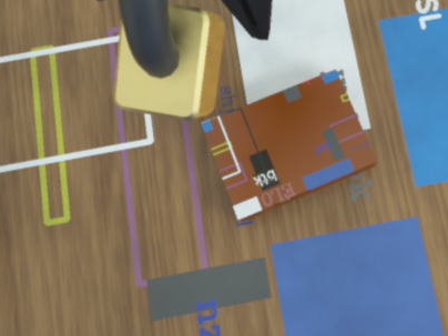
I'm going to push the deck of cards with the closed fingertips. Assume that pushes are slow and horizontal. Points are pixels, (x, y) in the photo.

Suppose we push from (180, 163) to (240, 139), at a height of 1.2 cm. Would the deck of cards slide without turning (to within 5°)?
No
